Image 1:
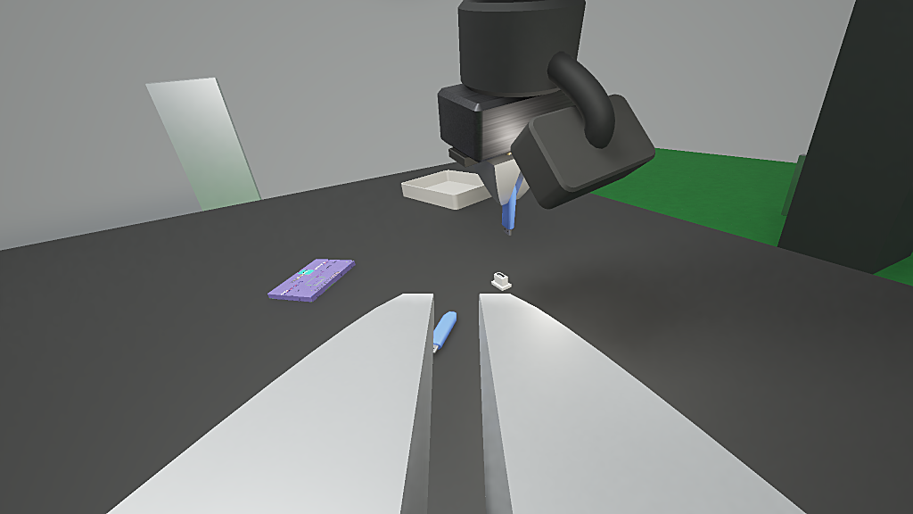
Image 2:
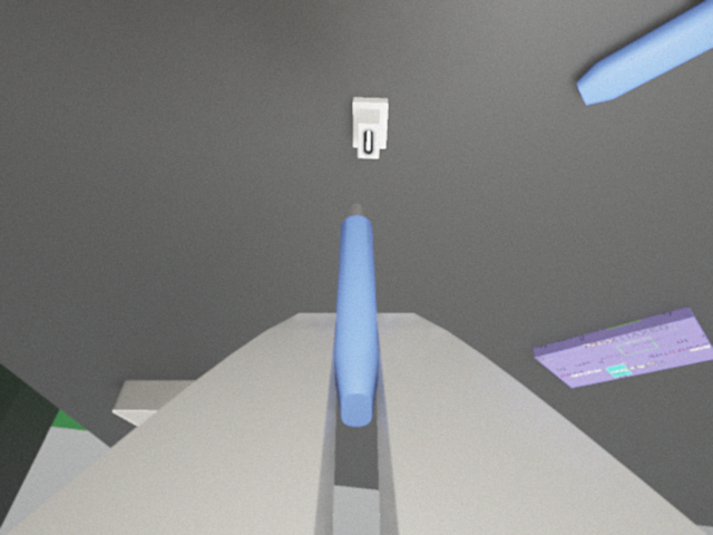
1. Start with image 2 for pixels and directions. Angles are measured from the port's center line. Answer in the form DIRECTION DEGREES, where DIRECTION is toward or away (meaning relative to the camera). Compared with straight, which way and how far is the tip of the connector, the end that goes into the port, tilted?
away 15
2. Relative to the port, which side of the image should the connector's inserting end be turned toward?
Right
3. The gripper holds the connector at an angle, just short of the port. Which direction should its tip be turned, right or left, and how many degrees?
Right, 3 degrees
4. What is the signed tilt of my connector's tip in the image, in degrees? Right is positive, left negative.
-3°
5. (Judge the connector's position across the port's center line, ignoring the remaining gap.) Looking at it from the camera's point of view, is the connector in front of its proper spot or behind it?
front
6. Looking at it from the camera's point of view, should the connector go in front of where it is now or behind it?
behind
